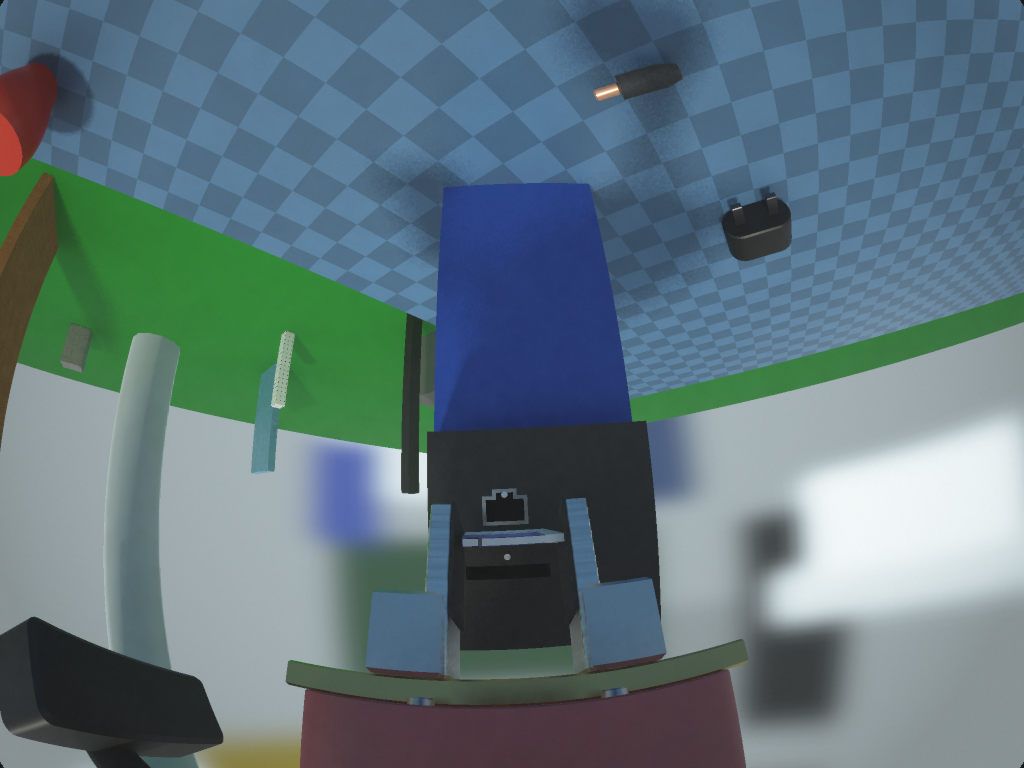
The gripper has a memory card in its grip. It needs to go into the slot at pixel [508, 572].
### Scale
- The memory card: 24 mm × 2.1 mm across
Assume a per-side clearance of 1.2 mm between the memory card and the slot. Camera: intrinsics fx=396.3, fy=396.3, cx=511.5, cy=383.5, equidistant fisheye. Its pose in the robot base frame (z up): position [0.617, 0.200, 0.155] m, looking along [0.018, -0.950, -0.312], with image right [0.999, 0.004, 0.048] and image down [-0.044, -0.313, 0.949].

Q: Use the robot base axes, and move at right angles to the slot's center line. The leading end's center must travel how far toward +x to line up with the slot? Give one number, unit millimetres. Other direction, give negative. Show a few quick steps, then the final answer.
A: Move to the right ≈ 1.1 mm, along [1.00, 0.00, 0.05]
Move toward the bottom of the picture ≈ 12.4 mm, along [-0.05, 0.00, 1.00]
x: 1.1 × 1.0 + 12.4 × -0.05 = 0.5 mm
Answer: 0.5
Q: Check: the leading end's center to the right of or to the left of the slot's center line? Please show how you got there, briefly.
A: Leading end at (504,534), slot at (508,572)
Gap along the axis ≈ 1.1 mm
Pushed straight in, it lands at (504,533)
Its miss has a component of 3.4 px to the left
Scale that way ≈ 3.21 px/mm
Offset = 3.4 / 3.21 = 1.1 mm
Answer: left
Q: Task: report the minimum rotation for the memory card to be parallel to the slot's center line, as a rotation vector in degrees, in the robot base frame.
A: [0, 0, 5]
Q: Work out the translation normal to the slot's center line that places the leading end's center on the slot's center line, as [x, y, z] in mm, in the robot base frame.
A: [0.5, 0.0, 12.4]
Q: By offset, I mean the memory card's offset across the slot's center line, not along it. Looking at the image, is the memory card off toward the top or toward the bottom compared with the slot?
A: It's off toward the top of the image.
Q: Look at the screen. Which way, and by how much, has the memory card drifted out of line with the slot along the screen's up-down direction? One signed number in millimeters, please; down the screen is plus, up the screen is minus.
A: -12.4 mm
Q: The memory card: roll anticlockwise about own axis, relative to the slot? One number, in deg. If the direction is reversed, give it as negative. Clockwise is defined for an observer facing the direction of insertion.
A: 0
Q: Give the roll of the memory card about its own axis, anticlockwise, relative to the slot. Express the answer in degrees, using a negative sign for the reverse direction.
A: 0
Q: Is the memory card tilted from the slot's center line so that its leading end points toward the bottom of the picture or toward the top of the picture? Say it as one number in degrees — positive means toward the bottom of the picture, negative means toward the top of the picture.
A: 1
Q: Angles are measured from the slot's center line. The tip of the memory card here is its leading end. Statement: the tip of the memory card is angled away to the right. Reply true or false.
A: false
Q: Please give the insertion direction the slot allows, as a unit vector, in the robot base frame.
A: [0.00, -1.00, 0.00]
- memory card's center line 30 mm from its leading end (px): (513,540)
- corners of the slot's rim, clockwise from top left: (465,566), (549,562), (550,576), (466,580)
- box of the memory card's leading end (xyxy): [465, 528, 543, 538]
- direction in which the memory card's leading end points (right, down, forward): [-0.08, 0.32, 0.94]
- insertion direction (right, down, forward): [0.00, 0.31, 0.95]
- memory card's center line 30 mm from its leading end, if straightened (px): (502,541)
